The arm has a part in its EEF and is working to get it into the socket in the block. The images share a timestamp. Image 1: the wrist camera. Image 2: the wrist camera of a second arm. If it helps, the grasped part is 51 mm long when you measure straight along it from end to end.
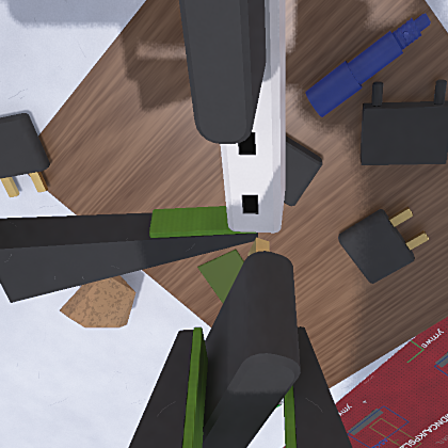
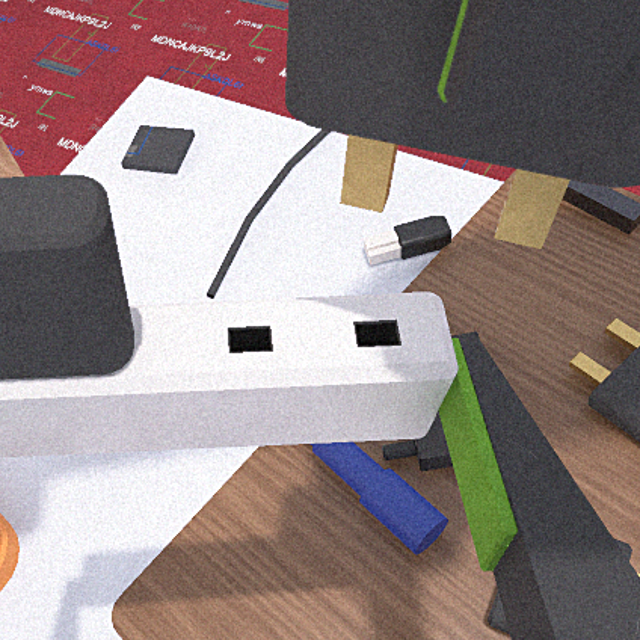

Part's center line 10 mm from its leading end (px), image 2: [453, 163]
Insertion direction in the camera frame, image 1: [0.08, -0.73, 0.68]
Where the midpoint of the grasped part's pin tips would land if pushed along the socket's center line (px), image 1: [254, 215]
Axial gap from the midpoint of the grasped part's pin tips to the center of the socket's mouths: 28.0 mm
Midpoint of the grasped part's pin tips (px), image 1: [245, 273]
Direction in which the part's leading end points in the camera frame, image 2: [0.04, 0.60, 0.80]
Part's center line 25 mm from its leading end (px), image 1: [243, 335]
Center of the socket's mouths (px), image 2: [313, 336]
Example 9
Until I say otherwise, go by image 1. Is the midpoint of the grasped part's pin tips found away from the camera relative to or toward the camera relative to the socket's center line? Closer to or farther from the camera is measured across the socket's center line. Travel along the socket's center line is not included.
Away
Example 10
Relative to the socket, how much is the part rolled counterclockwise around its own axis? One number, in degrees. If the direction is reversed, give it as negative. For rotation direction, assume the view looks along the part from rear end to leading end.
-24
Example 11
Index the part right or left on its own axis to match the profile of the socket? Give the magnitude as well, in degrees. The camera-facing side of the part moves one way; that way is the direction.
24° left
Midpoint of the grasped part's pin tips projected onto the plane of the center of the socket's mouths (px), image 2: [402, 326]
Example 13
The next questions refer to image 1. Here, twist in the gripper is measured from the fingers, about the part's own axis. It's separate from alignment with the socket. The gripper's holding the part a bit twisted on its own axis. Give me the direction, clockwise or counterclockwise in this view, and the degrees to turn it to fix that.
Counterclockwise, 24°
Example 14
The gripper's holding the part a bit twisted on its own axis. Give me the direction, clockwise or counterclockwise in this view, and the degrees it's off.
Clockwise, 24°
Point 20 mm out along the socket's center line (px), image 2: [325, 264]
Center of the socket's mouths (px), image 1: [248, 175]
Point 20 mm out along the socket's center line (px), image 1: [241, 214]
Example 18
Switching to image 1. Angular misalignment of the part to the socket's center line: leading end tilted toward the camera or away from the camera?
Away
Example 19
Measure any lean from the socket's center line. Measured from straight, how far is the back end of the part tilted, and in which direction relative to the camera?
2°, toward the camera
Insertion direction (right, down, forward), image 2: [0.02, 0.52, 0.85]
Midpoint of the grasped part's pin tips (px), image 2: [439, 218]
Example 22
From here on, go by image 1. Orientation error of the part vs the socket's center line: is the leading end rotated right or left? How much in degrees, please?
5° left
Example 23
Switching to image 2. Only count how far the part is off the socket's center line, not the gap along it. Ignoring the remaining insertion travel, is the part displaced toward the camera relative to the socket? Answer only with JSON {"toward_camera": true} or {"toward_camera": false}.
{"toward_camera": false}
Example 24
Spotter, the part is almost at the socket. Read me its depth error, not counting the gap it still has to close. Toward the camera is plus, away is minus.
-6.4 mm
